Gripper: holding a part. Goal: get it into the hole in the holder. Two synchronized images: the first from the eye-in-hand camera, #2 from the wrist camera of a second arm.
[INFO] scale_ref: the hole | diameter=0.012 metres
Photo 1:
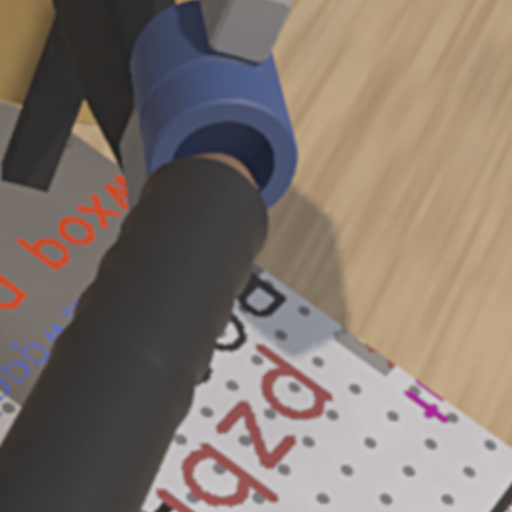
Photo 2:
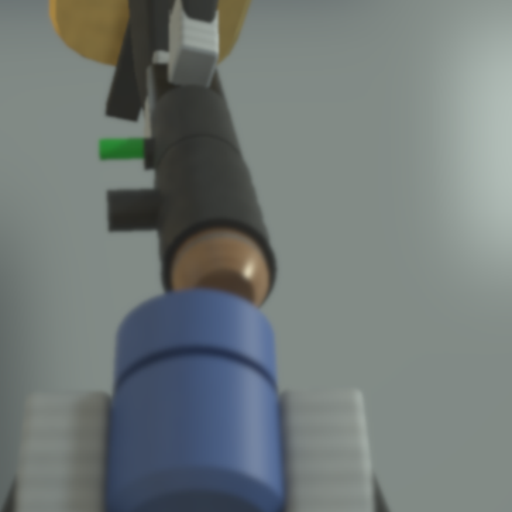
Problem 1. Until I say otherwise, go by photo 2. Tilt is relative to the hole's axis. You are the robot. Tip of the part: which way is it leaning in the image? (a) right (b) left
a
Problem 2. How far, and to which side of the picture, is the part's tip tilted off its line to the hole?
4° to the right
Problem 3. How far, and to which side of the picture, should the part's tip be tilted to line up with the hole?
4° to the left
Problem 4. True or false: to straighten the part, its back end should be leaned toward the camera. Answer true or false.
true
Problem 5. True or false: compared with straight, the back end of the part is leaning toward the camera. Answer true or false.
false
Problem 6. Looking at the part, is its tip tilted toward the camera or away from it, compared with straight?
toward
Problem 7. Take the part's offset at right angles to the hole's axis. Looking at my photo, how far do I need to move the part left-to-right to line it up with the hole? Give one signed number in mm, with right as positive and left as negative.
-3.3 mm
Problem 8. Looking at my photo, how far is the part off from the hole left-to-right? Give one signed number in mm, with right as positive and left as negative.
+3.3 mm
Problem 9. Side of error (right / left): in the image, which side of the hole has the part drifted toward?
Right
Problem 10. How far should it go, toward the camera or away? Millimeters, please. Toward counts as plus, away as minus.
+3.0 mm
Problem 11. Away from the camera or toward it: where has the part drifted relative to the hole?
Away from it
